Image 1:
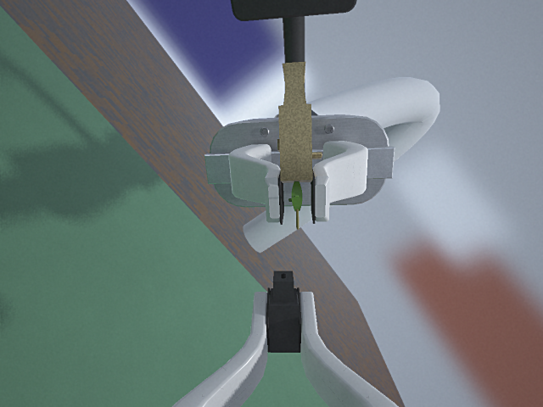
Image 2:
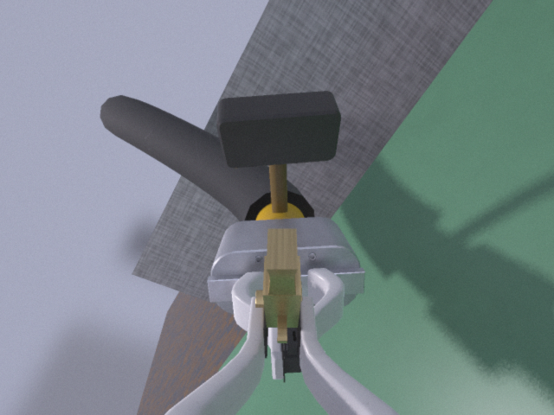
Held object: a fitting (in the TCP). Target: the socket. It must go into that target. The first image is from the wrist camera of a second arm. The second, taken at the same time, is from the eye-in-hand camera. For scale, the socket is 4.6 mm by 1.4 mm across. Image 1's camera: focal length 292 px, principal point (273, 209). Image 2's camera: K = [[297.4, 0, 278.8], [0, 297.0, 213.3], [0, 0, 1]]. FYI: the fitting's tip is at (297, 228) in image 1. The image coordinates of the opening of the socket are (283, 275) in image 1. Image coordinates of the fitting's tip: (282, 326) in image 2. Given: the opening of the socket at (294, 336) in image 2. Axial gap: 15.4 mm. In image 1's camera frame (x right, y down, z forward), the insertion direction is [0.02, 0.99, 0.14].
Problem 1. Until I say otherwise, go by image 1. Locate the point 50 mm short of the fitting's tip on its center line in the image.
(294, 79)
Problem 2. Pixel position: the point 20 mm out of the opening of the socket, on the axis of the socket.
(282, 217)
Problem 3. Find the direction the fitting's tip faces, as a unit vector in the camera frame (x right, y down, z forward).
[0.03, 1.00, 0.04]
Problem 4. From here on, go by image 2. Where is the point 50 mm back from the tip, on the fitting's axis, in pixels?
(282, 254)
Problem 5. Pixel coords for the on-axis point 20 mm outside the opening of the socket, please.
(294, 312)
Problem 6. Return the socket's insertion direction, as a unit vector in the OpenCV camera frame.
[0.03, 0.73, 0.68]
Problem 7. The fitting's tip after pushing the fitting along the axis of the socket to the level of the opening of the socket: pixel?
(282, 344)
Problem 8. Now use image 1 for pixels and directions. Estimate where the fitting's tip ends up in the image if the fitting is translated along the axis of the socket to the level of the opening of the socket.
(297, 272)
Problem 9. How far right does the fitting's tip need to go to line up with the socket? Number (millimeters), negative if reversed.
-5
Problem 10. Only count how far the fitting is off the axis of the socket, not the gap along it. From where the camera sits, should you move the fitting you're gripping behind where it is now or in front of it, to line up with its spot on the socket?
In front
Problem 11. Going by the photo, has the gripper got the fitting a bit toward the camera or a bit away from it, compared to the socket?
A bit away from the camera, 3 mm.
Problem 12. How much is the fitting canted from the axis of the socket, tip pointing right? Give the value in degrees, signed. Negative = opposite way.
1
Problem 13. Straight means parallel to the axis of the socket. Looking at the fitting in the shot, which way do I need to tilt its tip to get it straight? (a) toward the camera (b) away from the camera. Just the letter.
b
